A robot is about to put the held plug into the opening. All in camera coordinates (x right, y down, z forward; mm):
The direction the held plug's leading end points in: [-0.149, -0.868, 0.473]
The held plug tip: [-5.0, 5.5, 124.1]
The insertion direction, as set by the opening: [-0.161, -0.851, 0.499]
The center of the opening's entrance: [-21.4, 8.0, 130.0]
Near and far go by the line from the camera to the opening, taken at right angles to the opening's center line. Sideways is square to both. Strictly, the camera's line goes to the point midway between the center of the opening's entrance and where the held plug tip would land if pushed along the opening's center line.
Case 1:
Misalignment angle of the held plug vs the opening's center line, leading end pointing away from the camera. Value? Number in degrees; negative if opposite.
-1.8

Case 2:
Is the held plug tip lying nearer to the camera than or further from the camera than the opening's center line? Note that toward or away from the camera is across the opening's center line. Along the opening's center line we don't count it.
nearer

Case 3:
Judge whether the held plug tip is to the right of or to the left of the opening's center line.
right

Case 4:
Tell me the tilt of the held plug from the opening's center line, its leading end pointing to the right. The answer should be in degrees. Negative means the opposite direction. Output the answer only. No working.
+0.6
